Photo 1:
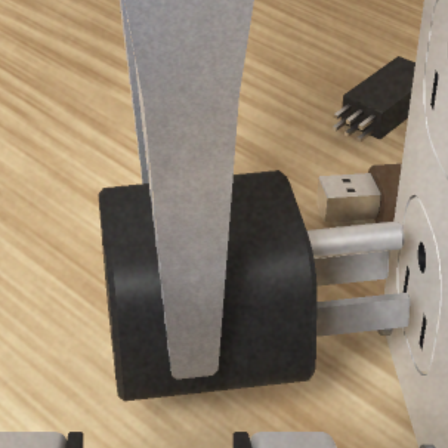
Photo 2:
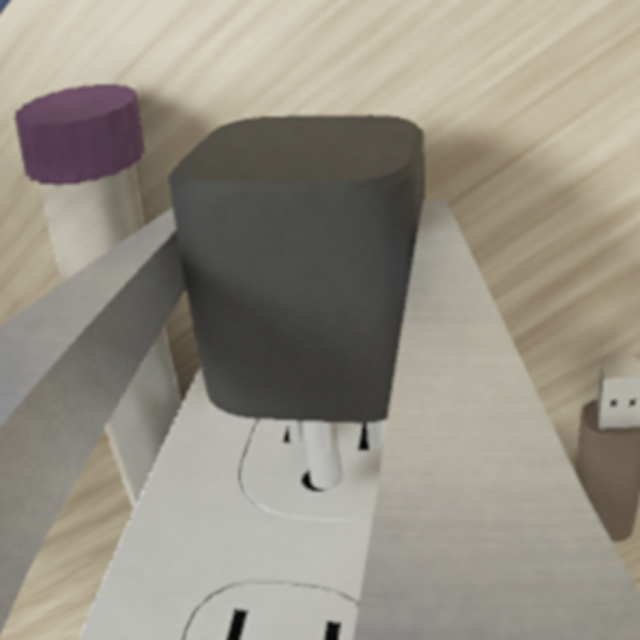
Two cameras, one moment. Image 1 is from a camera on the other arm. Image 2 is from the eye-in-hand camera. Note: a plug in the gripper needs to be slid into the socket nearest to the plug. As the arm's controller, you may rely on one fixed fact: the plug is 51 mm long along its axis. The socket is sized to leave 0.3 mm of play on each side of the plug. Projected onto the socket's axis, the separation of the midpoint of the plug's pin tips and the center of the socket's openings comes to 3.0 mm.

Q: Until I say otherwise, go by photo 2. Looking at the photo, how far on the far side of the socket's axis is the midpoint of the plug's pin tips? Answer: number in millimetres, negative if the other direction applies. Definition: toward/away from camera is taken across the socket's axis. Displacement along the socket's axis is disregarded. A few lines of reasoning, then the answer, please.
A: Photo 2: leading end at [333, 455], socket at [323, 454]
Photo 1: leading end at [399, 262], socket at [417, 284]
Let g be the gap along the axis, d the offset away from photo 2's camera, and s the offset to the right in photo 2
s ≈ 1.5 mm
In photo 2 it looks -0.3 mm out along the axis: 0.71 g + 0.7 d - 0.01 s = -0.3
In photo 1 it looks -3.8 mm across the axis (down is positive): 0.87 d - 0.49 s = -3.8
Solving: g = 3.1 mm, d = -3.5 mm
Answer: -3.5
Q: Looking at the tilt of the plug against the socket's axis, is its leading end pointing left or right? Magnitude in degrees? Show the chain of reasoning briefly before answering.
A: Leading end at [333, 455]
50 mm back along its center line: [302, 149]
If it were straight, that would be at [323, 158]
The difference has a component of 21.0 px left
At about 7.98 px/mm, that's 21.0 / 7.98 = 2.6 mm
Its rear end leans asin(2.6 / 50) = 3° that way, so its leading end points right
Answer: 3° right
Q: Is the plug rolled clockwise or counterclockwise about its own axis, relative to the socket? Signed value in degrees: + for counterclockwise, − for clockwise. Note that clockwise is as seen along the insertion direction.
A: +1
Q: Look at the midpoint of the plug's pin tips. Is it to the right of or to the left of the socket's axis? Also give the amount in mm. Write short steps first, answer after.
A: Leading end at [333, 455], socket at [323, 454]
Gap along the axis ≈ 3.0 mm
Pushed straight in, it lands at [333, 469]
Its miss has a component of 9.4 px right
Scale that way ≈ 6.16 px/mm
Offset = 9.4 / 6.16 = 1.5 mm
Answer: 1.5 mm right
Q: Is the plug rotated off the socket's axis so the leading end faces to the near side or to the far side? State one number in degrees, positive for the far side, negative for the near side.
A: -4
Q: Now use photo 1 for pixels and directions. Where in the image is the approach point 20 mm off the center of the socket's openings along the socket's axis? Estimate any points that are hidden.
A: [302, 285]
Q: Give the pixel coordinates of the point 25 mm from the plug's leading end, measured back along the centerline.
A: [257, 277]
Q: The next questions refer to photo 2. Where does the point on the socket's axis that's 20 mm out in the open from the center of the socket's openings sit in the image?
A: [317, 358]
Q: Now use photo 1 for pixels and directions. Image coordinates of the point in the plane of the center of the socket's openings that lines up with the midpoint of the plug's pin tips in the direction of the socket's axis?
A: [417, 261]
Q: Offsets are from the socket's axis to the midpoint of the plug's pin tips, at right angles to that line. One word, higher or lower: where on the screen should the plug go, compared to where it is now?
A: lower
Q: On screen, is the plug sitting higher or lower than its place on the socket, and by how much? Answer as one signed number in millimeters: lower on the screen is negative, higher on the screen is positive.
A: +3.8 mm
